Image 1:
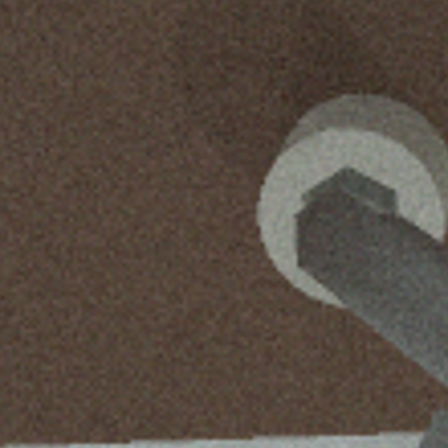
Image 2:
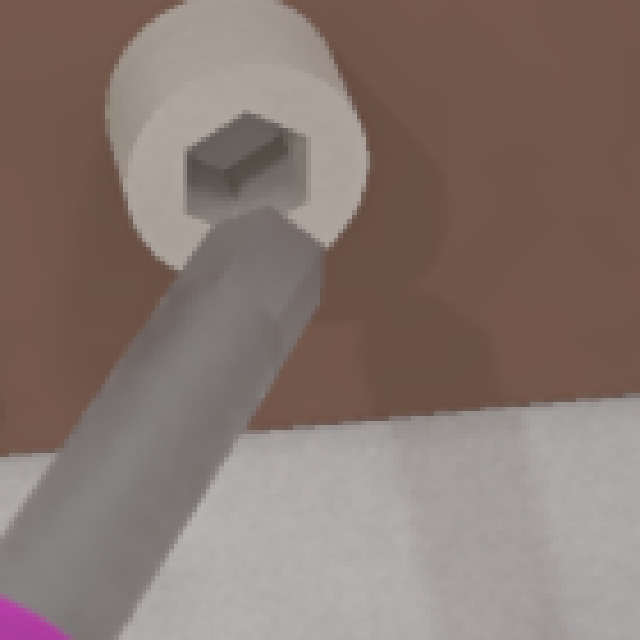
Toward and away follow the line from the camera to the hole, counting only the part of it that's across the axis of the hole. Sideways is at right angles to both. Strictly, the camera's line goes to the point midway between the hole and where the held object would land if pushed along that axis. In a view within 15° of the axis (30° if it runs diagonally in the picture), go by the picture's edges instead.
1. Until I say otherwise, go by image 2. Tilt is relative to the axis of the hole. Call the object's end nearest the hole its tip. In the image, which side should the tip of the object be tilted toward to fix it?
Left
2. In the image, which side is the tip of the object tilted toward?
Right
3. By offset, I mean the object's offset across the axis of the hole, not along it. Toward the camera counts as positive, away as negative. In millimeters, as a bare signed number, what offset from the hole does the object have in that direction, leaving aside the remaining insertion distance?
-1
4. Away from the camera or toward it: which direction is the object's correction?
Toward the camera.
